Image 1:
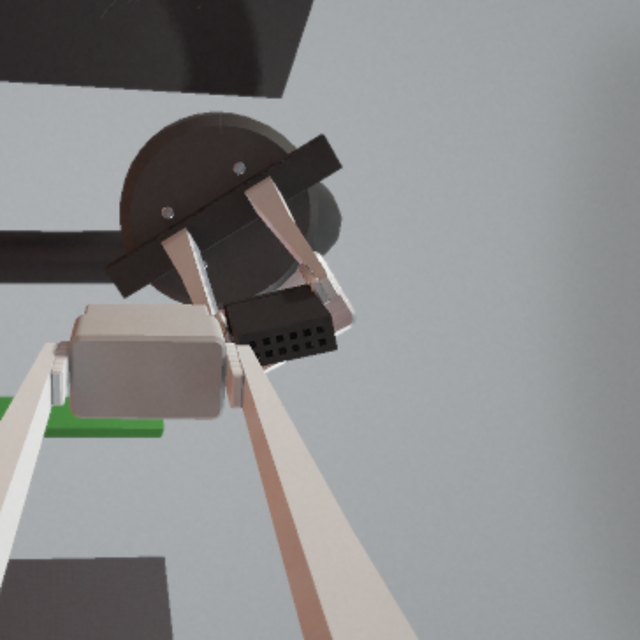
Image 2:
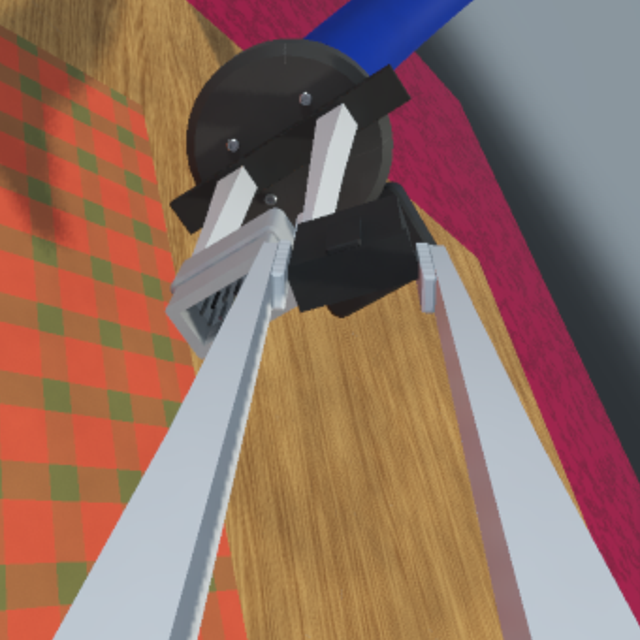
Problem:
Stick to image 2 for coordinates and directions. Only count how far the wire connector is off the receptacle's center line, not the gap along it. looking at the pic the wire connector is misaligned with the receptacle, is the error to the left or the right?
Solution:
to the right

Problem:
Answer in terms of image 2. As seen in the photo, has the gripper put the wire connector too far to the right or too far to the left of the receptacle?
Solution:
It has put it too far to the right.

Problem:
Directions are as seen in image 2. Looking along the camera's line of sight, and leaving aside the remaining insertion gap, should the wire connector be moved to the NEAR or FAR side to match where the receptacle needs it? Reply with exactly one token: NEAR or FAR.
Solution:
FAR

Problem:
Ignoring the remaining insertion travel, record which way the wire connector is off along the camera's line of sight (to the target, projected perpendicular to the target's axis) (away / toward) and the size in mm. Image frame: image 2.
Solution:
Toward, 23 mm

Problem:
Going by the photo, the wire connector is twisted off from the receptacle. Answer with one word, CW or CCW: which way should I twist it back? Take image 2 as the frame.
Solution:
CCW

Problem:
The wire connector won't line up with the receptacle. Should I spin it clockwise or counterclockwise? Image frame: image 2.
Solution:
Spin it 14° counterclockwise.

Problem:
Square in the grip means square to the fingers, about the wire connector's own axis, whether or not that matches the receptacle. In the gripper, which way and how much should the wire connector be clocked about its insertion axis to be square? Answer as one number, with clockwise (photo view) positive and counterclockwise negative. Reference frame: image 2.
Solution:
19°

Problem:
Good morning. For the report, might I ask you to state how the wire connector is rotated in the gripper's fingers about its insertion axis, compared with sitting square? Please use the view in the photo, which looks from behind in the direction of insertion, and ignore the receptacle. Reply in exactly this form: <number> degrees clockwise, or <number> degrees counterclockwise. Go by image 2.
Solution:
19 degrees counterclockwise
